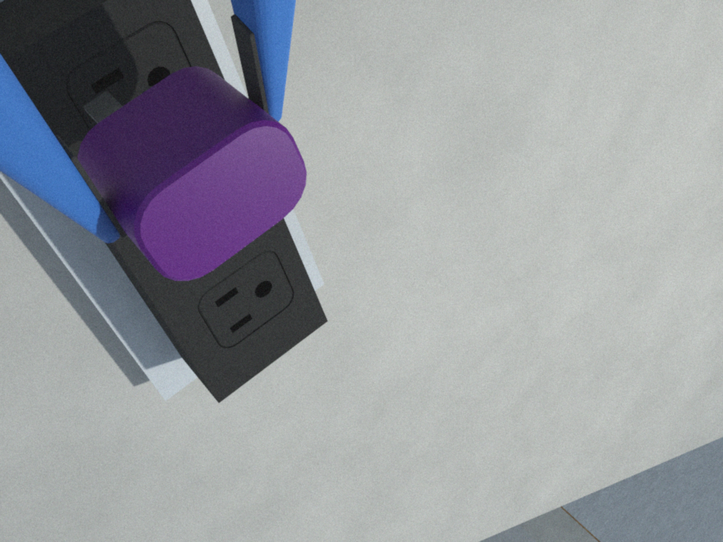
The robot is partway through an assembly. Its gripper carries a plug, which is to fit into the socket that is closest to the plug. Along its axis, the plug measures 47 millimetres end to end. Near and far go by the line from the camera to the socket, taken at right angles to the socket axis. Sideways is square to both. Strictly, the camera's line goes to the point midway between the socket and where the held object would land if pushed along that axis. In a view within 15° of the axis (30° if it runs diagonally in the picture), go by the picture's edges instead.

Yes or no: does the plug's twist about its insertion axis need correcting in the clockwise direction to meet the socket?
Yes
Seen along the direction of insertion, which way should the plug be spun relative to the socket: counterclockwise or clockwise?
It should be spun clockwise.
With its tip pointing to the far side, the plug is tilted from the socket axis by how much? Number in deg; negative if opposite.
1
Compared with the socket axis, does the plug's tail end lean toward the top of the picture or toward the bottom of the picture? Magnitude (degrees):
down, 1 deg
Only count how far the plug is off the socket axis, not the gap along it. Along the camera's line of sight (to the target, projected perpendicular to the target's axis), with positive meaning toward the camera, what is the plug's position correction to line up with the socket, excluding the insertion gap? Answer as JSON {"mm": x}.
{"mm": -2.3}
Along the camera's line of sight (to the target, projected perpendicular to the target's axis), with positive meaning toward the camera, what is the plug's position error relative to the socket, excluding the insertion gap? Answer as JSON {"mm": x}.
{"mm": 2.3}
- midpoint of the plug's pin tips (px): [128, 109]
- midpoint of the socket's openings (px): [138, 91]
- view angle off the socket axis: 32 deg
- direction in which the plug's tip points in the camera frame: [-0.57, -0.51, 0.64]
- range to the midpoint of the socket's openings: 21.1 cm
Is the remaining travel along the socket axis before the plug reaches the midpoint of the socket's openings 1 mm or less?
no
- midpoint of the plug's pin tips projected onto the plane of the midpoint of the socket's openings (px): [118, 100]
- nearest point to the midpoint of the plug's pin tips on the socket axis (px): [148, 100]
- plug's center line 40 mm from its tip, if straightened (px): [213, 186]
